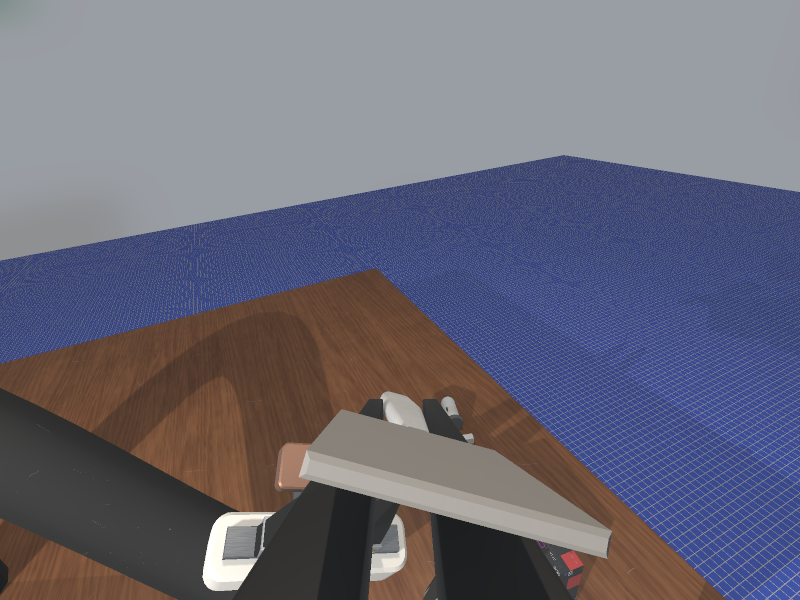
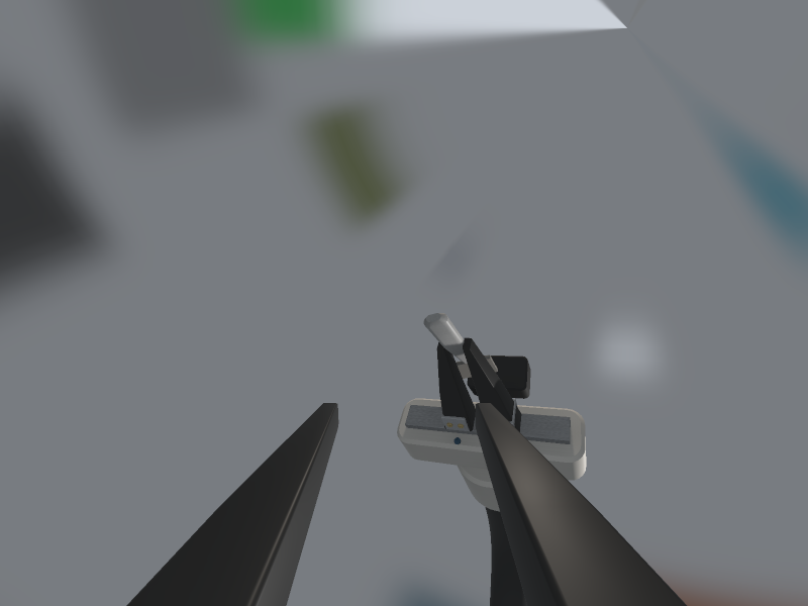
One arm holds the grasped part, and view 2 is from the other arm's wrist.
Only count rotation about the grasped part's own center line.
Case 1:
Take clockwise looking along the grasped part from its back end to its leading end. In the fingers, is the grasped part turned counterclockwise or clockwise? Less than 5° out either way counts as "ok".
Clockwise

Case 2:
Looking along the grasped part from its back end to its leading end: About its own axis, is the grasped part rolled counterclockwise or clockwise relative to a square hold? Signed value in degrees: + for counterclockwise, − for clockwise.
-15

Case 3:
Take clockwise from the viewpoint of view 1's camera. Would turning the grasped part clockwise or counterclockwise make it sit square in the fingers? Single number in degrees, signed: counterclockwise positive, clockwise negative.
15

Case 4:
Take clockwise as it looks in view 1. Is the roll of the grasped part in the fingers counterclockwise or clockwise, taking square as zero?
Clockwise
